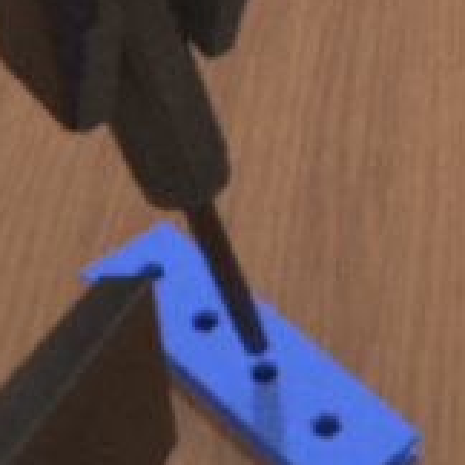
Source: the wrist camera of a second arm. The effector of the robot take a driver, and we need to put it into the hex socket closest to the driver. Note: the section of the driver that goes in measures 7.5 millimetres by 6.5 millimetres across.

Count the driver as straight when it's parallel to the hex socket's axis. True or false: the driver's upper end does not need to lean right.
false

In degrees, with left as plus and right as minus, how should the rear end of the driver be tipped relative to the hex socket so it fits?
-7.6°

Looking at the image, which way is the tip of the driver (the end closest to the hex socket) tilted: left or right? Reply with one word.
right
